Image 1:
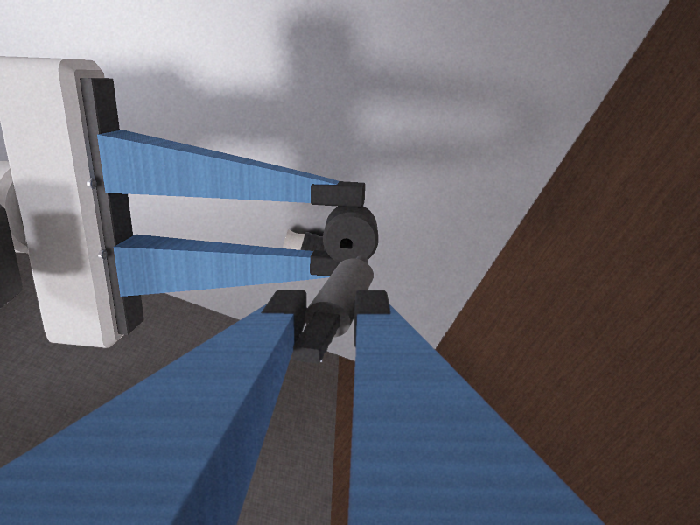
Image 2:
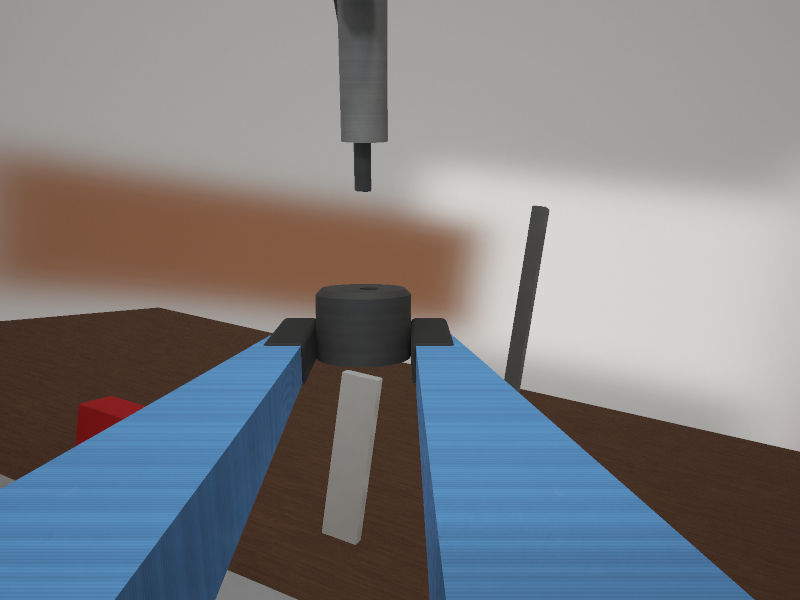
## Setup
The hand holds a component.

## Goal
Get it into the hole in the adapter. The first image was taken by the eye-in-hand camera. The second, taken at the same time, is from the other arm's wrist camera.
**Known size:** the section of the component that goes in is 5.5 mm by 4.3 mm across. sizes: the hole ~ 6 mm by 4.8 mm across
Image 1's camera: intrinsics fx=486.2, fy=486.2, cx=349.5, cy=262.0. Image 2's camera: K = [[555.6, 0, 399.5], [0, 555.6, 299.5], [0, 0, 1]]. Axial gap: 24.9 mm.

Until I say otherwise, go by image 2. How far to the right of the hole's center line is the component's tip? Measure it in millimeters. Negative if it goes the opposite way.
-1.3
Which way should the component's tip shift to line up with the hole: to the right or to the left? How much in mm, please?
Right, 1.3 mm
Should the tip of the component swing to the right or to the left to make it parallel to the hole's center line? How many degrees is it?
0 degrees
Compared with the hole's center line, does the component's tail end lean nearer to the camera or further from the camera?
Nearer
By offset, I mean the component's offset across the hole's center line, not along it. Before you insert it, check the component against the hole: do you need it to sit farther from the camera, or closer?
Closer
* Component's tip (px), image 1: (361, 262)
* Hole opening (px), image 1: (346, 244)
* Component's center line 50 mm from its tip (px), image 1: (326, 321)
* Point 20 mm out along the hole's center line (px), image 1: (344, 261)
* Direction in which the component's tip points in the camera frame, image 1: [0.23, -0.35, 0.91]
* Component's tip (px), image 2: (365, 190)
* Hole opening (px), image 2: (371, 288)
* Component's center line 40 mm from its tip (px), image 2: (362, 18)
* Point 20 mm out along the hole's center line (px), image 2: (370, 208)
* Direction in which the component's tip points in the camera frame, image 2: [-0.01, 0.94, 0.33]
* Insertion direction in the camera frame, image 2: [0.00, 0.99, 0.12]
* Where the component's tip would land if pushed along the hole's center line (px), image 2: (365, 286)
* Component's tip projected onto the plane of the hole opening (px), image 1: (361, 241)
